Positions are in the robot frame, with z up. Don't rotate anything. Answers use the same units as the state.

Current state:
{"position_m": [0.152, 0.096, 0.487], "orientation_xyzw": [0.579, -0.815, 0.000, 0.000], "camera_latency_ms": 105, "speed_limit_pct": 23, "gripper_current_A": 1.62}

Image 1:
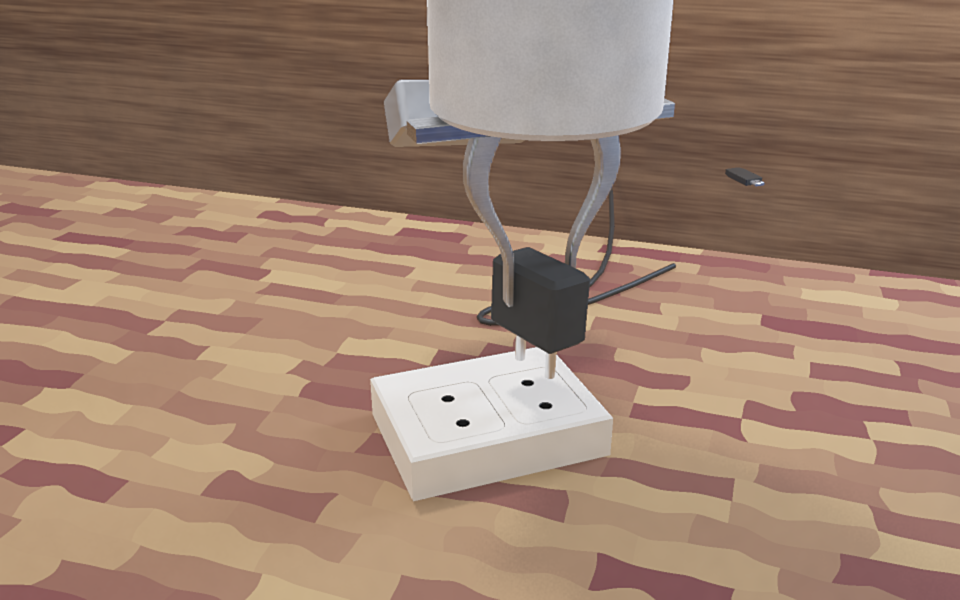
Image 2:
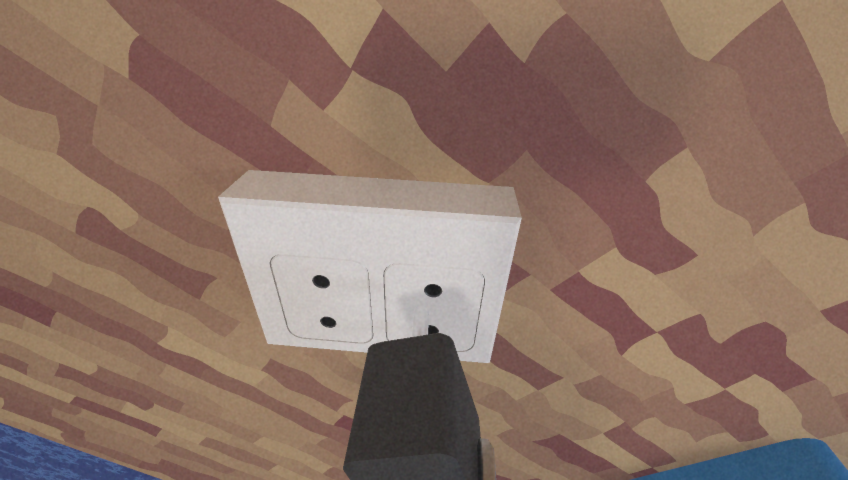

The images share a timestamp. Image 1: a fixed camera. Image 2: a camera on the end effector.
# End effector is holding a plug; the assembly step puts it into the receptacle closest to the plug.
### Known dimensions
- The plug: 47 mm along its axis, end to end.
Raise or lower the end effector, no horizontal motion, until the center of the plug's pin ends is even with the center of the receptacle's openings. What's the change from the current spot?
[0.000, 0.000, -0.011]
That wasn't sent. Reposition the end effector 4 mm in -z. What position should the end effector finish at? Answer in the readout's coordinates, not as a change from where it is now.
[0.152, 0.096, 0.483]
